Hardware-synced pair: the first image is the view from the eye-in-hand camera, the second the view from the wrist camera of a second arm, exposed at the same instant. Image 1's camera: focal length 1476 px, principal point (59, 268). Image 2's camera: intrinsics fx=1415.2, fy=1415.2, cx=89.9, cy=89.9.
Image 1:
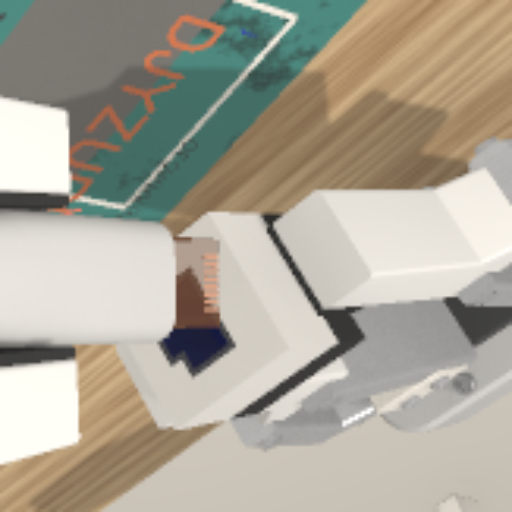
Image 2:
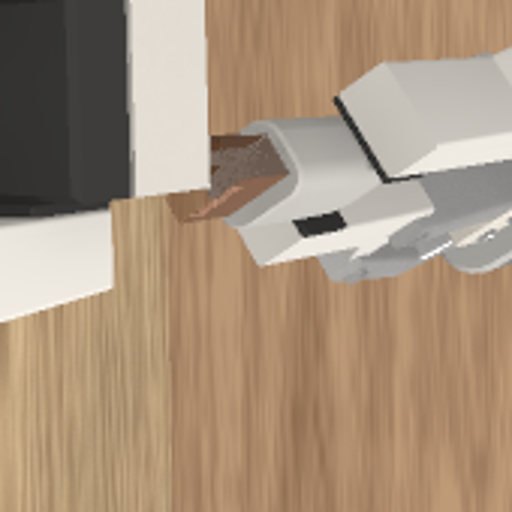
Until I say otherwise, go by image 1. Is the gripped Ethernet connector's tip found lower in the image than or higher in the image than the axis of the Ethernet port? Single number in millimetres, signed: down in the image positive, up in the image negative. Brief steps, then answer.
Leading end at (198, 284), Ethernet port at (191, 322)
Gap along the axis ≈ 15.0 mm
Pushed straight in, it lands at (251, 281)
Its miss has a component of 36.4 px up in the image
Scale that way ≈ 6.94 px/mm
Offset = 36.4 / 6.94 = 5.2 mm
Final answer: -5.2
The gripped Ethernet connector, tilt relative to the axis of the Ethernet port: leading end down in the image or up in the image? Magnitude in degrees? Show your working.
Leading end at (198, 284)
30 mm back along its center line: (66, 280)
If it were straight, that would be at (69, 290)
The difference has a component of 10.0 px up in the image
At about 8.49 px/mm, that's 10.0 / 8.49 = 1.2 mm
Its rear end leans asin(1.2 / 30) = 2° that way, so its leading end points down in the image
Final answer: down, 2°
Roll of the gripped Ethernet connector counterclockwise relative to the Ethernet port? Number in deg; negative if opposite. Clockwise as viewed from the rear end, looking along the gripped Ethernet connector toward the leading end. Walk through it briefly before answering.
Across its leading end, its midline runs from (197, 240) to (199, 327)
Matched to the Ethernet port, that would run from (178, 248) to (218, 320)
So it's rolled about 32° clockwise
Final answer: -32
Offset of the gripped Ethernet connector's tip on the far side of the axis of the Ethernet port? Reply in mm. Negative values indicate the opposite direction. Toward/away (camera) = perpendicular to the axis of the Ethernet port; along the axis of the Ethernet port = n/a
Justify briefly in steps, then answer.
Image 1: leading end at (198, 284), Ethernet port at (191, 322)
Image 2: leading end at (197, 181), Ethernet port at (127, 96)
Let g be the gap along the axis, d the offset away from image 1's camera, and s the offset downward in image 1
s ≈ -5.2 mm
In image 1 it looks -1.4 mm out along the axis: 0.51 g + 0.86 d + 0.02 s = -1.4
In image 2 it looks 9.0 mm out along the axis: 0.57 g - 0.41 d + 0.72 s = 9.0
Solving: g = 14.9 mm, d = -10.4 mm
Final answer: -10.4
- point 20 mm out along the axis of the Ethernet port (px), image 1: (116, 329)
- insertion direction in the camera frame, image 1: [0.58, -0.02, 0.81]
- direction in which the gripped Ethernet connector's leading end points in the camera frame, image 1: [0.60, 0.02, 0.80]
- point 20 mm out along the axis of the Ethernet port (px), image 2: (210, 93)
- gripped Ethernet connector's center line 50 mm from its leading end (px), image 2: (347, 163)
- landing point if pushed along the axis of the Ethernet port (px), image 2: (134, 189)
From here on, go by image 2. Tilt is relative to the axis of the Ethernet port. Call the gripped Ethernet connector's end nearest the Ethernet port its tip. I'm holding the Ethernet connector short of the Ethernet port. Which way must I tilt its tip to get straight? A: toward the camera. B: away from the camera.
B
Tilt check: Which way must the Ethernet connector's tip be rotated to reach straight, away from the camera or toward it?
The tip must be rotated 2° away from the camera.
